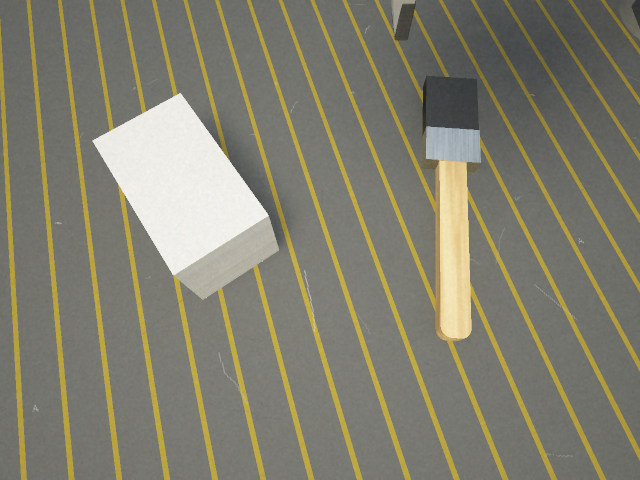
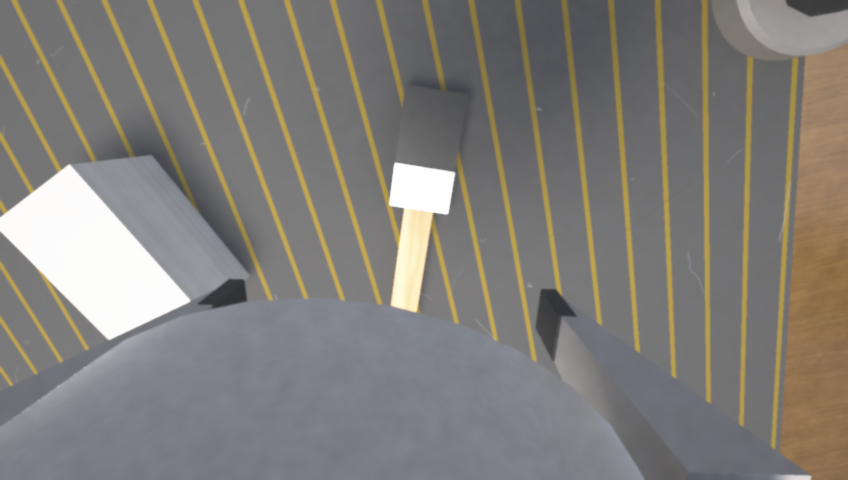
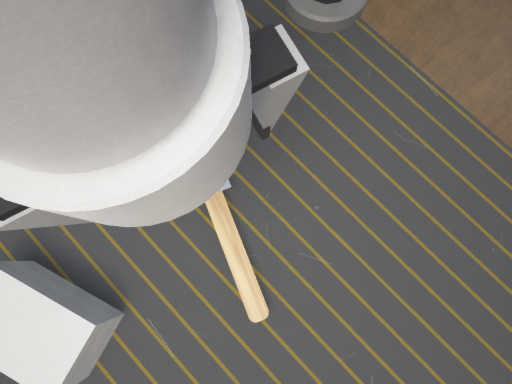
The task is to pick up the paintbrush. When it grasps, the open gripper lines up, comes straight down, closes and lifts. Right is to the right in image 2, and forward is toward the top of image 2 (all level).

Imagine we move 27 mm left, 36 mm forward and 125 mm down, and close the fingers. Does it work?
No

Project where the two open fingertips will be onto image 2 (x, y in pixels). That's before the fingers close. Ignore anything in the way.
[290, 155] and [443, 160]

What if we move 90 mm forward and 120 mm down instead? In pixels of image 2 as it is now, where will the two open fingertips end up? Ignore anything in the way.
[324, 58] and [492, 63]

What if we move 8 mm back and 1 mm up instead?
[249, 323] and [536, 332]

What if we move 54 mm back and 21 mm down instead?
[289, 391] and [511, 398]
